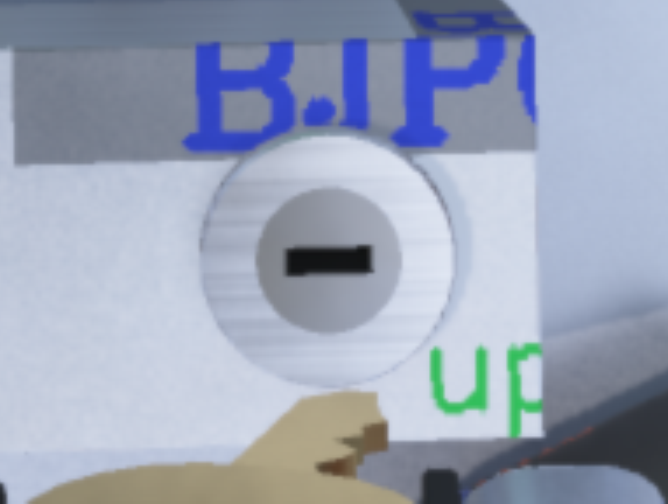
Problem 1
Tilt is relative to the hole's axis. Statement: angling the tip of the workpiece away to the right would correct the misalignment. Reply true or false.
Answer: false

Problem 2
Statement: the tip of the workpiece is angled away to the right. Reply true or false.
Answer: true

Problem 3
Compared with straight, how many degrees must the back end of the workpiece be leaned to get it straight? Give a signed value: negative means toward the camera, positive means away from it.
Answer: +10°

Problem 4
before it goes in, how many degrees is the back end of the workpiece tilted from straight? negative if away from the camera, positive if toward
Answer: +10°

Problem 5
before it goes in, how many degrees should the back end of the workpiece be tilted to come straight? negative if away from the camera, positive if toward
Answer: -10°
